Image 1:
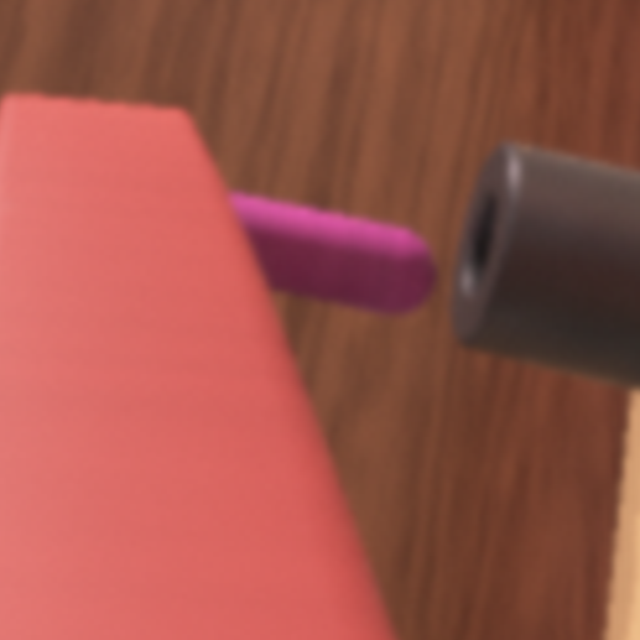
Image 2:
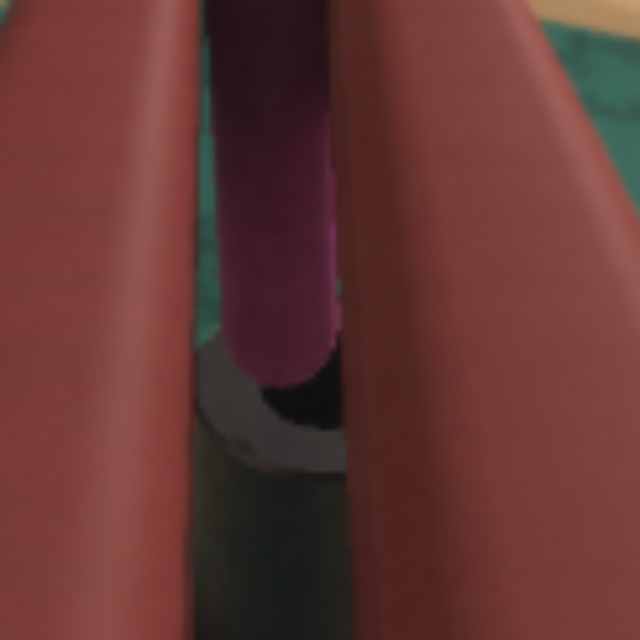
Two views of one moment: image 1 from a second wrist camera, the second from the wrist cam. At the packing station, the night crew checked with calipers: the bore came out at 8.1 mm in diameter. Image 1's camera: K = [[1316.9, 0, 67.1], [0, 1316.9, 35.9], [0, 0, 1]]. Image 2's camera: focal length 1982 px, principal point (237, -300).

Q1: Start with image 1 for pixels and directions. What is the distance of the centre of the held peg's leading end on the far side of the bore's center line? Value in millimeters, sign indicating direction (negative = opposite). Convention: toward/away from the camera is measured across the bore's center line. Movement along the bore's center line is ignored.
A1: -0.3
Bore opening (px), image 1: (479, 242)
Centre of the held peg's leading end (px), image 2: (281, 370)
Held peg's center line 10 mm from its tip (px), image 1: (309, 254)

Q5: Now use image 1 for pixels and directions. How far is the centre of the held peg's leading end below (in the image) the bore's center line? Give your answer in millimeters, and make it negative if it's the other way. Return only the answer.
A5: 3.8

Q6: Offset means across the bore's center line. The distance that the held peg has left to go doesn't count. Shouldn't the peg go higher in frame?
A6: Yes
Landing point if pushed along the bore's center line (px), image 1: (470, 289)
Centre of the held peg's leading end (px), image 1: (434, 281)
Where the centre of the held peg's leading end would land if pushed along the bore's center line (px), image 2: (280, 408)
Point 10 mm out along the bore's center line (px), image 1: (355, 212)

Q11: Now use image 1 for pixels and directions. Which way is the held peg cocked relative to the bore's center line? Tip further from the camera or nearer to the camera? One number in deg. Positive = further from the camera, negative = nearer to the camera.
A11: -1
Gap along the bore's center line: 2.8 mm
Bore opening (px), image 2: (323, 377)

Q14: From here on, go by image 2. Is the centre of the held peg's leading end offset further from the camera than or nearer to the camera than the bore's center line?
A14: Nearer

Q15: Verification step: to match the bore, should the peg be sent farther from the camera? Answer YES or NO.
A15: YES
